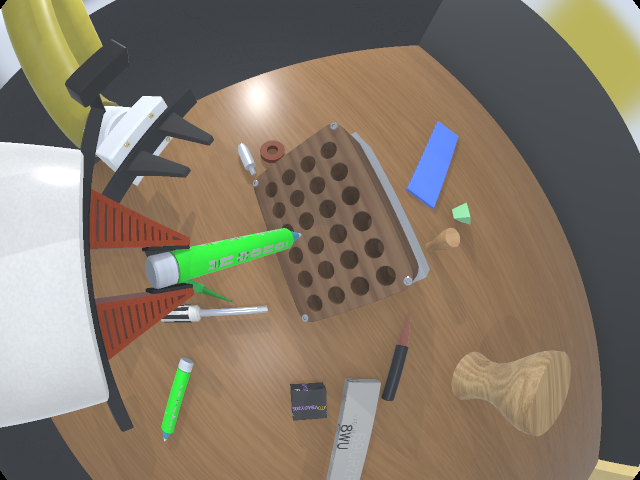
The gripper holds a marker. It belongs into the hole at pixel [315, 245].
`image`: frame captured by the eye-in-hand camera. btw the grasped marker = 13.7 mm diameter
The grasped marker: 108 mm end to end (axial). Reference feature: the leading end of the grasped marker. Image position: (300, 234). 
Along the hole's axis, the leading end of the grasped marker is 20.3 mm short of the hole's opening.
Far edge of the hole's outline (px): (307, 245)
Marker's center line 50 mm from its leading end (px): (249, 247)
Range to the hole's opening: 19.1 cm
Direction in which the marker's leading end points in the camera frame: [0.49, -0.16, 0.86]
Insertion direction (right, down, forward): [0.48, -0.02, 0.88]
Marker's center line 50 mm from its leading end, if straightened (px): (250, 235)
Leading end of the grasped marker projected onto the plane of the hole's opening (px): (314, 234)
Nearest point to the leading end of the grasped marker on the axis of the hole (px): (301, 246)
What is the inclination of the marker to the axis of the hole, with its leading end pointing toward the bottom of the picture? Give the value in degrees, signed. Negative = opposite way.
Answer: -8
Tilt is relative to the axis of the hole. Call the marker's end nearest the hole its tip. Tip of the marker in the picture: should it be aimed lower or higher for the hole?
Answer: lower
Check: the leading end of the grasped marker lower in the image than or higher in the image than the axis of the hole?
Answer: Higher
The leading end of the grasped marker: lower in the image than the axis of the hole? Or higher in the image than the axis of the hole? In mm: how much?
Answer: Higher, 8.3 mm
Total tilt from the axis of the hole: 8°
